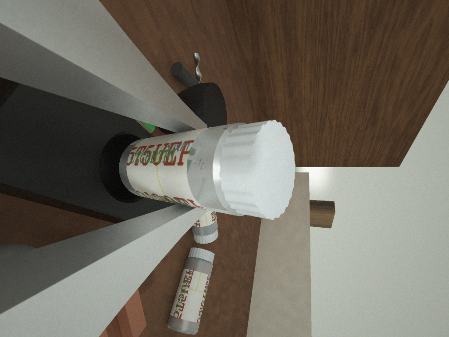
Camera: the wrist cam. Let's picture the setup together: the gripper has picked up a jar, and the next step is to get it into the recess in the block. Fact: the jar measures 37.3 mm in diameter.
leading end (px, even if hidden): (147, 167)
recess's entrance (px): (133, 167)
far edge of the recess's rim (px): (155, 167)
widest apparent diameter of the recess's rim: 66 px
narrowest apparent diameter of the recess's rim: 53 px
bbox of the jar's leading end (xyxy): [121, 142, 169, 193]
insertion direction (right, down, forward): [-0.93, 0.00, 0.37]
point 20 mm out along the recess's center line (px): (156, 166)
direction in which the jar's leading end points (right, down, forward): [-0.76, -0.01, 0.65]
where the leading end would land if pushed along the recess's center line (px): (131, 167)
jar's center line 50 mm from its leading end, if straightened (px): (218, 167)
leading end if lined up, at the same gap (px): (149, 166)

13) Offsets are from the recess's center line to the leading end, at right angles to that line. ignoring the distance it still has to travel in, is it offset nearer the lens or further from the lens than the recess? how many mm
nearer the lens, 1.6 mm

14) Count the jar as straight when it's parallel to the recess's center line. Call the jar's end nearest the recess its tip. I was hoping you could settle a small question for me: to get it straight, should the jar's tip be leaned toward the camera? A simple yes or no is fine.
Yes

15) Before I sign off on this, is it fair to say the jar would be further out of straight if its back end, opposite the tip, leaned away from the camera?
No
